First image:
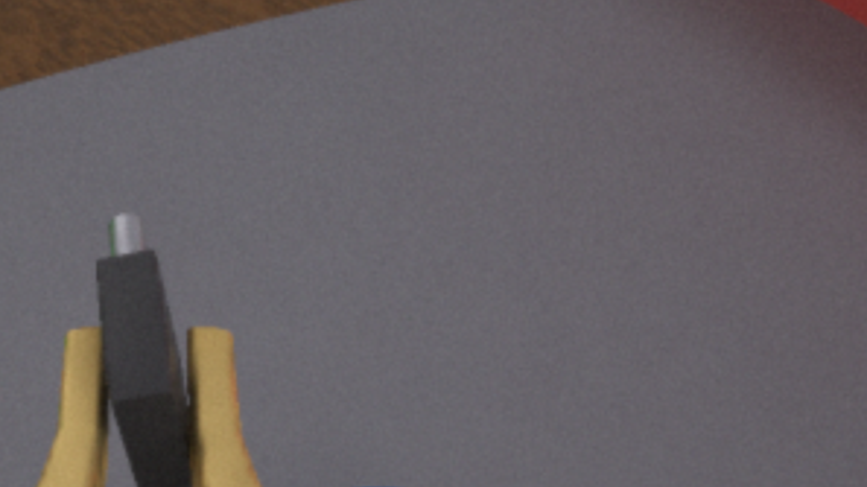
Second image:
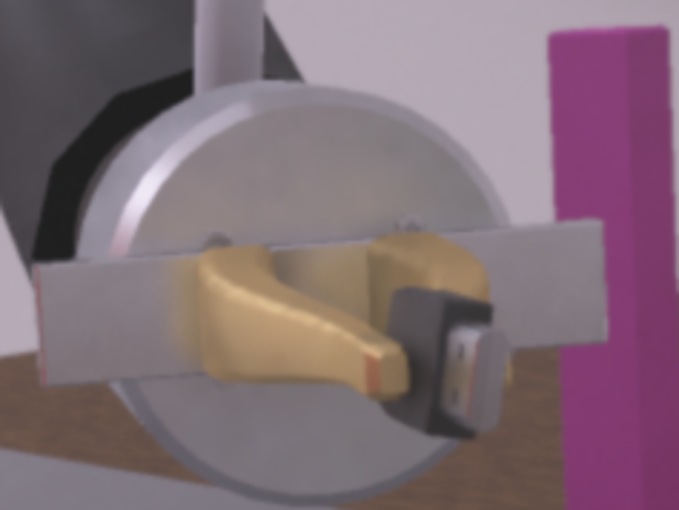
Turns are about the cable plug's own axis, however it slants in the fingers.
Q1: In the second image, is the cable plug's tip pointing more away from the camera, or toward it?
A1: toward
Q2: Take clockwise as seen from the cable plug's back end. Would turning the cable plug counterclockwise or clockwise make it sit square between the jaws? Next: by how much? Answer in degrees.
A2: clockwise, 11 degrees
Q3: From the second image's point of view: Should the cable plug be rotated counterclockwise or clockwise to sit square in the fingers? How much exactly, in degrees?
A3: counterclockwise, 11 degrees
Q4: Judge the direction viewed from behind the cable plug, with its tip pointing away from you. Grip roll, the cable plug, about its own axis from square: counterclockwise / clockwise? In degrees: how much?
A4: counterclockwise, 11 degrees
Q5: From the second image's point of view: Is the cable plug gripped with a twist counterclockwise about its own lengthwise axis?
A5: no
